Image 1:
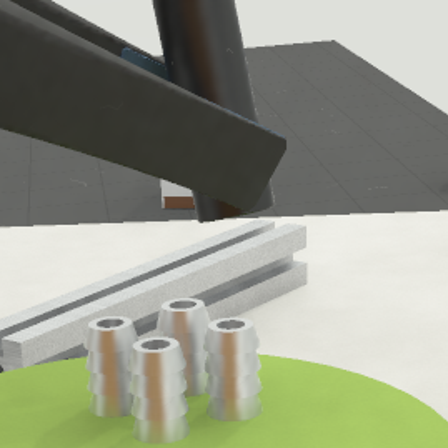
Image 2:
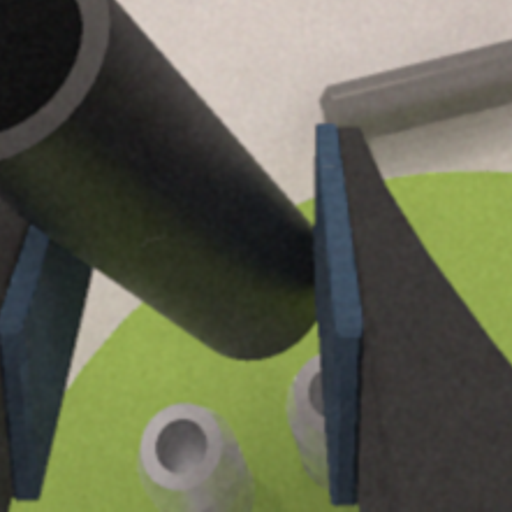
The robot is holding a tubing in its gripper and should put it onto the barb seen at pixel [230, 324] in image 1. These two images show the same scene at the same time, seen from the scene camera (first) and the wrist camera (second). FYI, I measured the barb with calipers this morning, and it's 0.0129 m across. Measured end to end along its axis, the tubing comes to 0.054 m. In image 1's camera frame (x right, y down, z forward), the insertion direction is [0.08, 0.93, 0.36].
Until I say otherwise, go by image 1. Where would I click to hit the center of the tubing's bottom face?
(236, 214)
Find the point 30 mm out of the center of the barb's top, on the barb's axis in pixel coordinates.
(224, 193)
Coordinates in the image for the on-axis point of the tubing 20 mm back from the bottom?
(218, 125)
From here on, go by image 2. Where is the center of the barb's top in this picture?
(334, 392)
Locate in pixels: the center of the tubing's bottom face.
(255, 280)
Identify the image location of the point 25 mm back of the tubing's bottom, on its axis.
(164, 197)
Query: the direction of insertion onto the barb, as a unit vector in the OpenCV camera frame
[0.15, 0.63, 0.76]
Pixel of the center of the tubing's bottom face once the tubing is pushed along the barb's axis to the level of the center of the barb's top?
(278, 357)
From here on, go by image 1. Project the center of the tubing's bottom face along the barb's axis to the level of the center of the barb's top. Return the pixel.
(240, 313)
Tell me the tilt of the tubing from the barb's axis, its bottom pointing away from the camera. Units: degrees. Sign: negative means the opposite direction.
-11
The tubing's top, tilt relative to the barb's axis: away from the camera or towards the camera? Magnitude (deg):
away, 11 deg
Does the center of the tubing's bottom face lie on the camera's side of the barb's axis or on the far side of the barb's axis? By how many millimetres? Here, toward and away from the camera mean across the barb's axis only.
far side, 7.9 mm
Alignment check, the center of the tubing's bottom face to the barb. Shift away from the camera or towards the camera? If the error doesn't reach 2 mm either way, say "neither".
towards
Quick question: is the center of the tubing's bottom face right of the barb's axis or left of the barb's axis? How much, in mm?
right, 2.3 mm
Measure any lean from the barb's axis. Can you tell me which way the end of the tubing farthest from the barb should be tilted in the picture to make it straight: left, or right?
Right
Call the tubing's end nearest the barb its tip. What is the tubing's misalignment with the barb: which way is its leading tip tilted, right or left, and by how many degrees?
Right, 9 degrees
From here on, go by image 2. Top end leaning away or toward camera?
toward
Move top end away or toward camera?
away
